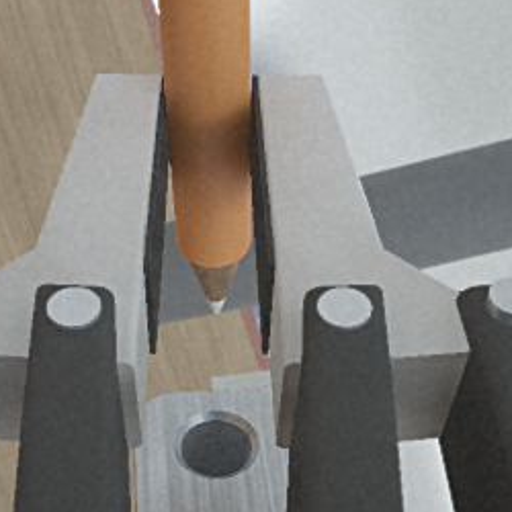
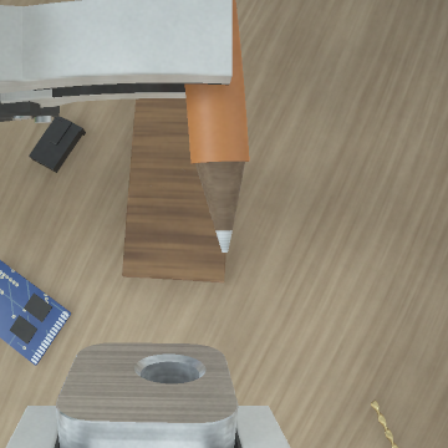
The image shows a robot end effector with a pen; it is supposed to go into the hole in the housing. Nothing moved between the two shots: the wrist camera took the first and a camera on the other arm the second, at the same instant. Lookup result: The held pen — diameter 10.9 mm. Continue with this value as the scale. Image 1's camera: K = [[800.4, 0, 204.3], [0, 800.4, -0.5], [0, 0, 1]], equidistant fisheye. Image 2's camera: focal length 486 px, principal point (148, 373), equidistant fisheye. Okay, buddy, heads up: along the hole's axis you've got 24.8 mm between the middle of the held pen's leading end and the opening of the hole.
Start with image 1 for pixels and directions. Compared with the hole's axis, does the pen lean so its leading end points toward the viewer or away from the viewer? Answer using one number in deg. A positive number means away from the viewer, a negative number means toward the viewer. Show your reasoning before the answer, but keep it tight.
If it were straight, the pen would be seen about 42° from end-on
It's seen about 38° from end-on
Its rear end leans 42 - 38 = 4° toward the viewer, so its leading end points away from the viewer
Final answer: 4
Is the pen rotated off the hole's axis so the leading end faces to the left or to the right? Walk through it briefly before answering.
Leading end at (216, 310)
50 mm back along its center line: (206, 57)
If it were straight, that would be at (219, 39)
The difference has a component of 12.2 px to the left
At about 8.02 px/mm, that's 12.2 / 8.02 = 1.5 mm
Its rear end leans asin(1.5 / 50) = 2° that way, so its leading end points to the right
Final answer: Right
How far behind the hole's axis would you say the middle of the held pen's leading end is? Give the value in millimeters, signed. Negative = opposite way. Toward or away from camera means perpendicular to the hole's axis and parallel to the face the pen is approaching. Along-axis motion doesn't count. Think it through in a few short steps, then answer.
Image 1: leading end at (216, 310), hole at (216, 444)
Image 2: leading end at (225, 252), hole at (170, 367)
Let g be the gap along the axis, d the offset away from image 1's camera, and s the offset to the right in image 1
s ≈ -0.2 mm
In image 1 it looks 22.0 mm out along the axis: 0.54 g + 0.84 d = 22.0
In image 2 it looks 22.3 mm out along the axis: 0.91 g - 0.03 d - 0.41 s = 22.3
Solving: g = 24.8 mm, d = 10.3 mm
Final answer: 10.3
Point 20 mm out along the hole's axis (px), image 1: (217, 376)
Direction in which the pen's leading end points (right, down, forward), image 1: [0.03, 0.86, 0.50]
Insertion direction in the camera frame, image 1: [0.00, 0.90, 0.43]
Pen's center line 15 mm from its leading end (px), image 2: (221, 174)
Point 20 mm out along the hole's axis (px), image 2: (172, 274)
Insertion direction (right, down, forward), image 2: [0.00, 0.91, 0.42]
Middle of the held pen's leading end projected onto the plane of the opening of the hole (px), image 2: (218, 370)
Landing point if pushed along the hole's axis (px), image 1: (215, 399)
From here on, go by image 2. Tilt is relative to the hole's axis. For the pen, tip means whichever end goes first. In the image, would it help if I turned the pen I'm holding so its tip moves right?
No
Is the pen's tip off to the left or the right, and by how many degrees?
The right, 5°
